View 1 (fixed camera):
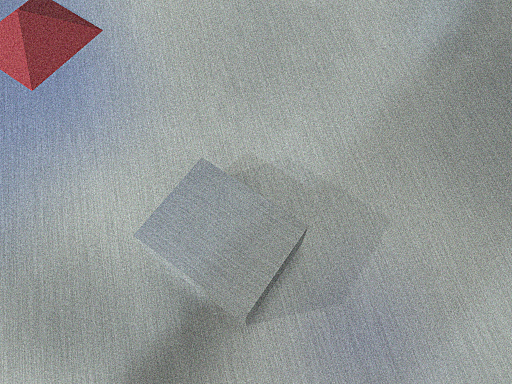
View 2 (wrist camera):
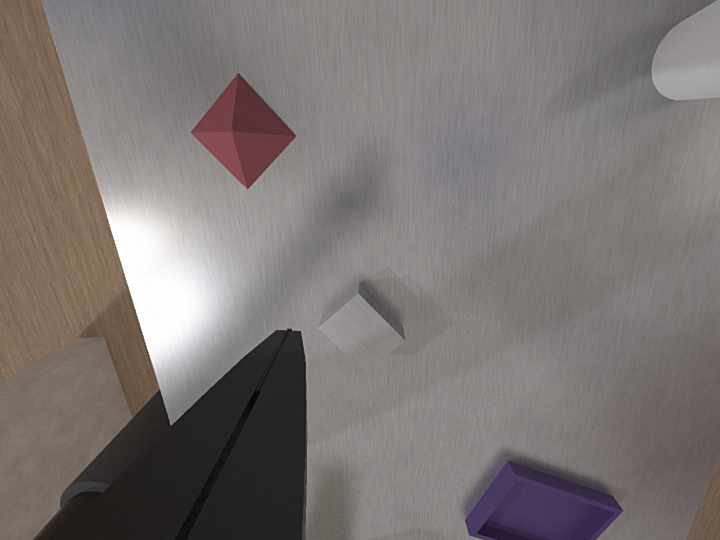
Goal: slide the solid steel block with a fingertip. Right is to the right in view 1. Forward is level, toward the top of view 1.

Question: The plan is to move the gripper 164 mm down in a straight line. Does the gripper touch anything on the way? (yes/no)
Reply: yes
